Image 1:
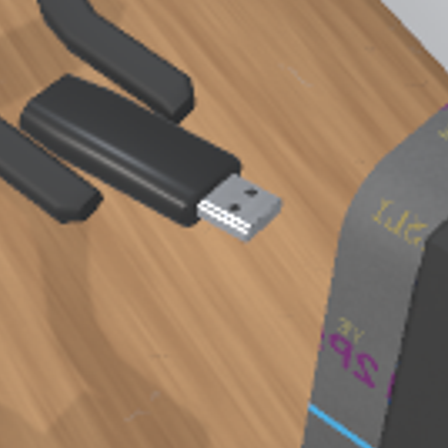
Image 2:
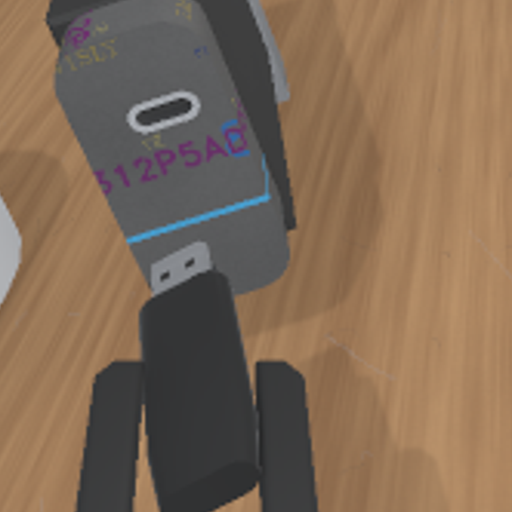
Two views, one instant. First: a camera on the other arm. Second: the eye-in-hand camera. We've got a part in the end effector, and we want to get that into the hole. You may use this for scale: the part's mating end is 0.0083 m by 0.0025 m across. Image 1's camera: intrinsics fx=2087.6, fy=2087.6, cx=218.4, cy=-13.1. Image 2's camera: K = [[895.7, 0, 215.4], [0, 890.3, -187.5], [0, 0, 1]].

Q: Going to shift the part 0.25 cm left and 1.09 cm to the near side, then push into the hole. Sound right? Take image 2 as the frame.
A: Not yet. Swing the part's rear end 6° left and 2° to the far side, pivoting on its tip. Roll it 7° clockwise, as seen from its rear end. Then make that move, and slide it straight in.
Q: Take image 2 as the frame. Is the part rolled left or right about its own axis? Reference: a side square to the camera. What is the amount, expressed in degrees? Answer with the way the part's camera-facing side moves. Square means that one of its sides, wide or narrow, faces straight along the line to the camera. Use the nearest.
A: left, 21°
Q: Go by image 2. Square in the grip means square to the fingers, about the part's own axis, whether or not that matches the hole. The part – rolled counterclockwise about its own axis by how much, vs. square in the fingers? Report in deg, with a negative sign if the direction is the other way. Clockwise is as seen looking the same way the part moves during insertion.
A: +27
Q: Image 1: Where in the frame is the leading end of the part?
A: (265, 221)
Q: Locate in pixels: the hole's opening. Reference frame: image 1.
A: (384, 237)
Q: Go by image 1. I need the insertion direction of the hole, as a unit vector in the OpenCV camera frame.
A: [0.76, 0.46, -0.45]
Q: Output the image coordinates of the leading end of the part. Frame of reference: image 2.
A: (179, 257)
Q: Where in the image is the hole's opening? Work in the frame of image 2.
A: (163, 112)
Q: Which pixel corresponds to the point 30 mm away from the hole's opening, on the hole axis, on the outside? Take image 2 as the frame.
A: (158, 272)
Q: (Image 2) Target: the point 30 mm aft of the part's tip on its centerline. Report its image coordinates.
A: (207, 475)
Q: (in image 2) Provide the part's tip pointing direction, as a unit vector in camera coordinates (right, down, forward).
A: [-0.14, -0.26, 0.96]
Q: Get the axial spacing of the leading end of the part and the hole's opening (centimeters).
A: 1.65 cm
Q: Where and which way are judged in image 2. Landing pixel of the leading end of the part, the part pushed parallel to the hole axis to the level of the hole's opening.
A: (179, 173)
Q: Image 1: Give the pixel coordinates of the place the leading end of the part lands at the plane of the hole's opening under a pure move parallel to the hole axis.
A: (379, 297)
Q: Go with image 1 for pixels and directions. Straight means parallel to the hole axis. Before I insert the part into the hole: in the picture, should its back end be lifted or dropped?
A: Lifted
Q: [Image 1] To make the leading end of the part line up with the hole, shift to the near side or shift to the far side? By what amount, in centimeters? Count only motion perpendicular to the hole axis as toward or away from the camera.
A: near side, 0.95 cm
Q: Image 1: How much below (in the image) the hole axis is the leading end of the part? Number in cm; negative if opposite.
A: +0.58
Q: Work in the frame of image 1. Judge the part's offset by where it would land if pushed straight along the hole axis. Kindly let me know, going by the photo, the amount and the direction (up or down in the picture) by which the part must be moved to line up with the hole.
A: Up, 5.8 mm
